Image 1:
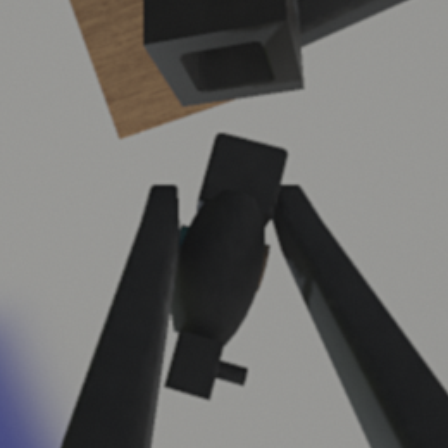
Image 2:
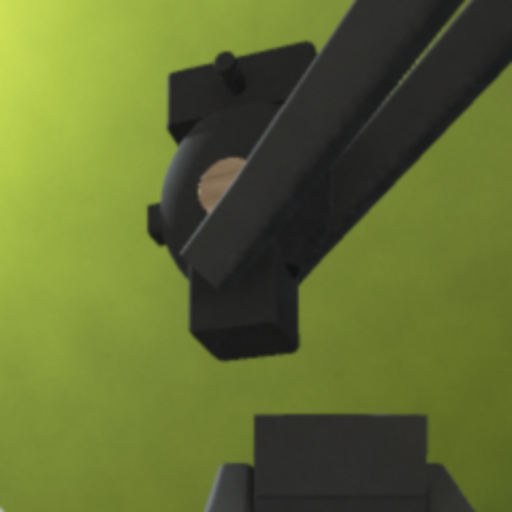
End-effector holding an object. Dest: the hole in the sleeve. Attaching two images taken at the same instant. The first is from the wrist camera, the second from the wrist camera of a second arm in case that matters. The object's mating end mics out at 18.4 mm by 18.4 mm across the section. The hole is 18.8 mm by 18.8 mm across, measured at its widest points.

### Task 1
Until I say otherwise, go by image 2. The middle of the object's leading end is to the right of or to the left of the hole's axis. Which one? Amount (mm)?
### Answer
left, 18 mm
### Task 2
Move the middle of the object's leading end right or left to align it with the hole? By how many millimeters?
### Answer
right, 18 mm
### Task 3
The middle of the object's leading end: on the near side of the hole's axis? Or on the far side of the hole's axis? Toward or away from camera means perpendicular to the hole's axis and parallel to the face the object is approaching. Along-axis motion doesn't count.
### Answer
near side
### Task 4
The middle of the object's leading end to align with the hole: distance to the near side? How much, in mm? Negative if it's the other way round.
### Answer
-2
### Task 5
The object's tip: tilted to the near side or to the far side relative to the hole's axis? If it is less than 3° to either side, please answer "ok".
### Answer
near side
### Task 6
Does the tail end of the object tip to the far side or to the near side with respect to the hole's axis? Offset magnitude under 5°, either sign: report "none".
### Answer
far side
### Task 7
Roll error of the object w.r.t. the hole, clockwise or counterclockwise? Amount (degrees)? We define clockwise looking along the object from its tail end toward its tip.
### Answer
clockwise, 18°
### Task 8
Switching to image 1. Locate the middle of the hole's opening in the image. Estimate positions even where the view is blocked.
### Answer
[228, 68]
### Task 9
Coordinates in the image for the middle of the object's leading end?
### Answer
[249, 151]
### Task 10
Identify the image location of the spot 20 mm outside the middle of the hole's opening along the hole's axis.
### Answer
[231, 146]
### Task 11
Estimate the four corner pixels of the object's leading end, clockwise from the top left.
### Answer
[218, 131], [288, 149], [277, 169], [214, 152]
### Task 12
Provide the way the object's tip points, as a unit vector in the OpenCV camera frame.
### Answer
[0.27, -0.94, 0.21]
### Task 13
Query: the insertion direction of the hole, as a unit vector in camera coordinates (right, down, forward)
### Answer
[0.00, -0.95, 0.31]
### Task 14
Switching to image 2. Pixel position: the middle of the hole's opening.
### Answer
[332, 414]
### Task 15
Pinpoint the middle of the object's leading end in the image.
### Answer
[245, 343]
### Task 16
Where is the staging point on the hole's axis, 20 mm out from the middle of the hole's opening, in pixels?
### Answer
[333, 314]
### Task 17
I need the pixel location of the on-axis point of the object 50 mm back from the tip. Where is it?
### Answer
[244, 120]
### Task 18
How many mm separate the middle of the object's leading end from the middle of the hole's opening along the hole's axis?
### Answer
14 mm
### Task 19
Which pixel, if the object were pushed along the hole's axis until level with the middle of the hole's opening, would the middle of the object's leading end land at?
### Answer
[245, 414]
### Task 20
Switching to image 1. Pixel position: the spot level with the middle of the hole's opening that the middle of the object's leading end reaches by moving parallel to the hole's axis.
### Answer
[246, 100]
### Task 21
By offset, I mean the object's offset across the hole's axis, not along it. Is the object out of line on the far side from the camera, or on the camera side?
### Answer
On the far side from the camera, 17 mm.
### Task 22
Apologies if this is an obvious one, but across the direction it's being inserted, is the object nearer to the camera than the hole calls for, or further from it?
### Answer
further
